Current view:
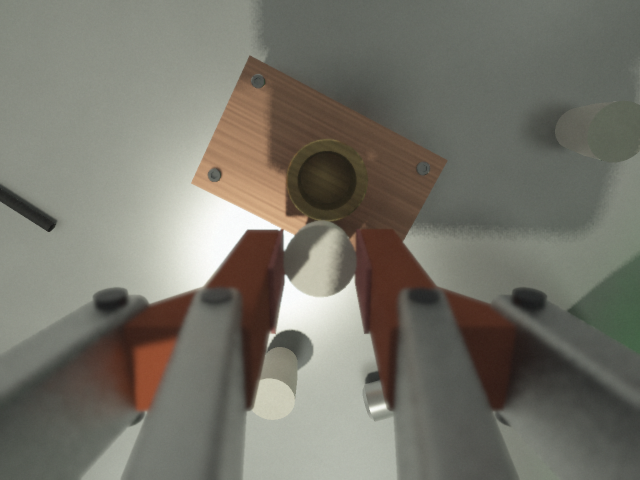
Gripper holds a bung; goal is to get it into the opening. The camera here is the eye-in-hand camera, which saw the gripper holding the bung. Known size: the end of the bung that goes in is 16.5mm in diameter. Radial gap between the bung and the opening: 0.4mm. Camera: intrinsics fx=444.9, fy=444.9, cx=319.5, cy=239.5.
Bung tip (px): (321, 244)
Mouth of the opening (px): (327, 180)
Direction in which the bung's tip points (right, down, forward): [0.02, -0.16, 0.99]
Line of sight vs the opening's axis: 2°
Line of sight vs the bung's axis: 10°
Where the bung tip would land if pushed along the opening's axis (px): (321, 242)
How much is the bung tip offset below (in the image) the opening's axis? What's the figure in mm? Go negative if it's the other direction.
18.3
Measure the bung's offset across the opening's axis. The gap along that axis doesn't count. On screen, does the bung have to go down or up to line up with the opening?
Up
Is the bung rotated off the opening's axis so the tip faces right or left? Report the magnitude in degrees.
Right, 1°
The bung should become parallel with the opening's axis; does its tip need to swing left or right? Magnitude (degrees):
Left, 1°
